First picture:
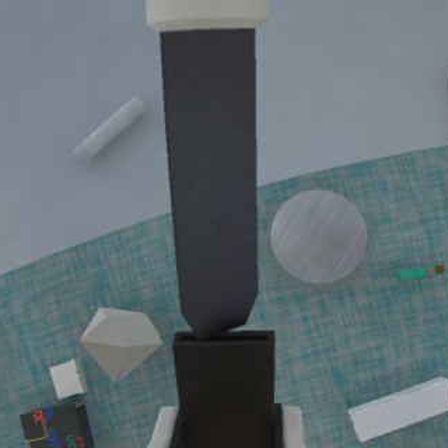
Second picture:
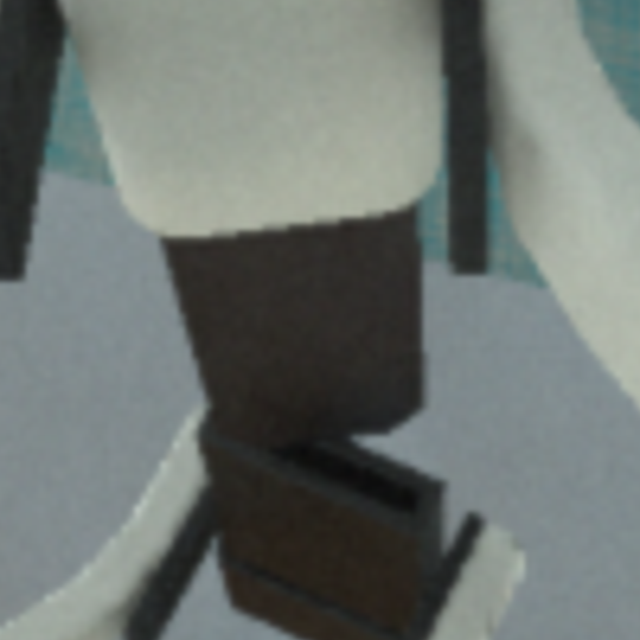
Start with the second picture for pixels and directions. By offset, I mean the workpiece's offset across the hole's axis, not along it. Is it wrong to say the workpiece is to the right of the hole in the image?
No
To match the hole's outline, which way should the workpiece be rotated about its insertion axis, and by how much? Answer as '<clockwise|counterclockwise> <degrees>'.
clockwise 33
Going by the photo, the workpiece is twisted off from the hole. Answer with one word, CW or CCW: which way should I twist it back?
CW
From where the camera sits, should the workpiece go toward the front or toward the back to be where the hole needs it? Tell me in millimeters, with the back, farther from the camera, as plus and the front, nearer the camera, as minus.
-2.0 mm
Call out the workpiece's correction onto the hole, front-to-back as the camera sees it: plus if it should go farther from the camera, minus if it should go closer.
-2.0 mm
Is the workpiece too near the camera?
No
